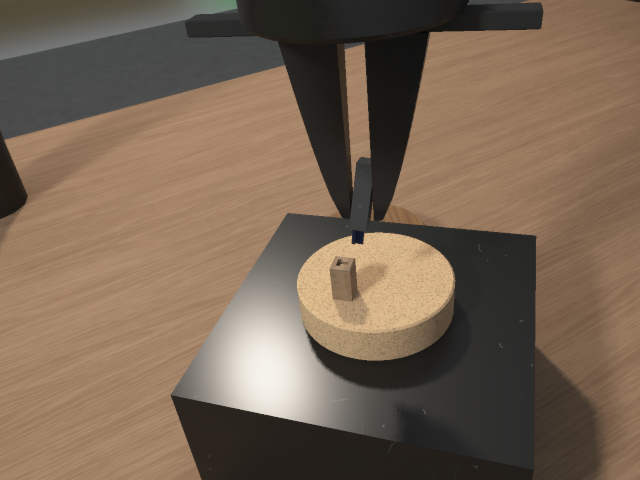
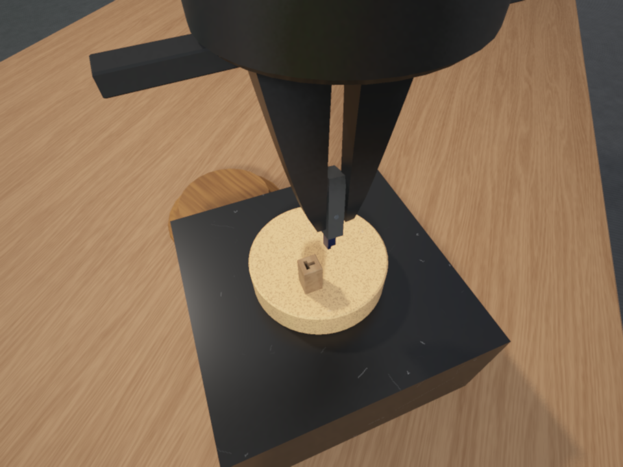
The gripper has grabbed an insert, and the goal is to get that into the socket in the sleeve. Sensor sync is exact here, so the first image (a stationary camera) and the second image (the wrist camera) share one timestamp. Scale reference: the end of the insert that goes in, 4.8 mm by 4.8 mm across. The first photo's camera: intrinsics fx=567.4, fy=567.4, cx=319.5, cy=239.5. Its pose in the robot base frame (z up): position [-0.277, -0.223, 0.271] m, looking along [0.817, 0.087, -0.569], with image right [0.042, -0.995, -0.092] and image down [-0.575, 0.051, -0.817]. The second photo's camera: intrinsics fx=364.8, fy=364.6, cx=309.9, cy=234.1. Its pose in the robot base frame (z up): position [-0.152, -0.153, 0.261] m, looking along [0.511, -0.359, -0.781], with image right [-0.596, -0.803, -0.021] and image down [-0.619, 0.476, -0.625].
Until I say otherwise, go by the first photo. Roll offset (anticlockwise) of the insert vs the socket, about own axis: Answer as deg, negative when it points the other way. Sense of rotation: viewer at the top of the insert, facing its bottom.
3
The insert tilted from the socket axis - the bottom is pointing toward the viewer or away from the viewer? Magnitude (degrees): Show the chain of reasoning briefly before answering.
If it were straight, the insert would be seen about 55° from end-on
It's seen about 67° from end-on
Its top leans 67 - 55 = 12° away from the viewer, so its bottom points toward the viewer
=> 12° toward
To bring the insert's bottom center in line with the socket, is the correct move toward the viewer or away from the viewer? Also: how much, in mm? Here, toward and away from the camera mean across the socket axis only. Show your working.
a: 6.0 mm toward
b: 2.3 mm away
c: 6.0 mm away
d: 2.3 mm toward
The first photo: bottom at (357, 242), socket at (342, 262)
The second photo: bottom at (330, 245), socket at (309, 264)
Let g be the gap along the axis, d the offset away from the first photo's camera, and s the offset to the right in the first photo
s ≈ 7.4 mm
In the first photo it looks 8.0 mm out along the axis: 0.8 g + 0.6 d - 0.01 s = 8.0
In the second photo it looks 9.5 mm across the axis (right is positive): -0.6 d + 0.8 s = 9.5
Solving: g = 14.6 mm, d = -6.0 mm
=> c
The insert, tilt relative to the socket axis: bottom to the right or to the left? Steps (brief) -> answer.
Bottom at (357, 242)
30 mm back along its center line: (365, 176)
If it were straight, that would be at (353, 182)
The difference has a component of 12.7 px to the right
At about 2.46 px/mm, that's 12.7 / 2.46 = 5.2 mm
Its top leans asin(5.2 / 30) = 10° that way, so its bottom points to the left
=> left
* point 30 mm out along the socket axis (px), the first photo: (337, 207)
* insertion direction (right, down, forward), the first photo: [0.09, 0.82, 0.57]
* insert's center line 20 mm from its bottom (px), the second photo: (331, 207)
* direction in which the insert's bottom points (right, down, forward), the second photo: [0.01, 0.81, 0.59]
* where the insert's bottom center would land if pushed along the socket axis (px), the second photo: (329, 263)
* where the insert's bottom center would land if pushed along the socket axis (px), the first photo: (359, 269)
